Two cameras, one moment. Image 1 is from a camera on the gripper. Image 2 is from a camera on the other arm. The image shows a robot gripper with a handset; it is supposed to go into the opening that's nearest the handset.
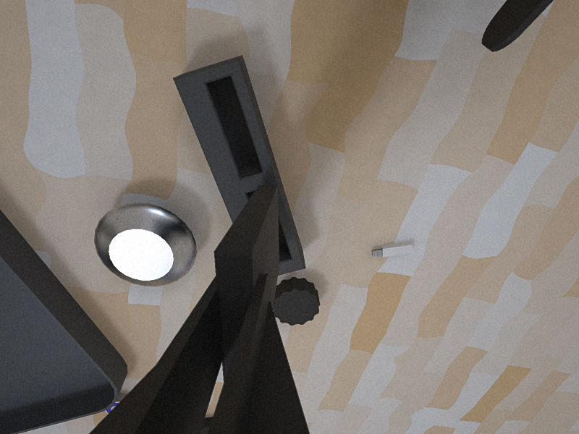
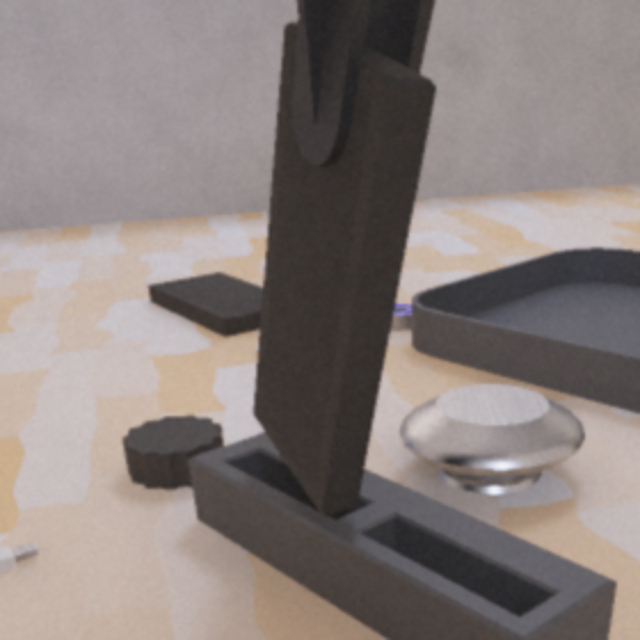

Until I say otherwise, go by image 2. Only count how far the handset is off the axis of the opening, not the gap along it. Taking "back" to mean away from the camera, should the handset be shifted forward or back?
back
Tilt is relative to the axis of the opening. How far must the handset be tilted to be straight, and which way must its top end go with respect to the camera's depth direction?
9.9 degrees, top end away from the camera
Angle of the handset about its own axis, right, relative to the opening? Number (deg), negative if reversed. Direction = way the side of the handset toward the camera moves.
-15.0
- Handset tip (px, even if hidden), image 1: (269, 227)
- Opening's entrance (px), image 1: (270, 228)
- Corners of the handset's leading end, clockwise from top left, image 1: (261, 186), (276, 186), (277, 265), (263, 265)
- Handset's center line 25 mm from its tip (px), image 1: (264, 242)
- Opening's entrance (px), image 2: (294, 480)
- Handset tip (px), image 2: (301, 461)
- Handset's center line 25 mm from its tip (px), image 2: (311, 381)
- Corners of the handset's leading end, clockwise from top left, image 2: (256, 418), (282, 415), (351, 509), (322, 514)
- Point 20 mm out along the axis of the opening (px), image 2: (289, 415)
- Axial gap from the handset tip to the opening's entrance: 8 mm
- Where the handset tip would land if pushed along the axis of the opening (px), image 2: (303, 487)
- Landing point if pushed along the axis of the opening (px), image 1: (269, 220)
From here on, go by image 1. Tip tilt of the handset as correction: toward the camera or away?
As correction, the tip should be tilted 12.5° toward the camera.
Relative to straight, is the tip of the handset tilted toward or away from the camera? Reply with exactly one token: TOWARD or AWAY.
AWAY
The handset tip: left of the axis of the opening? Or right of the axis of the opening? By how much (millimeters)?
1 mm left
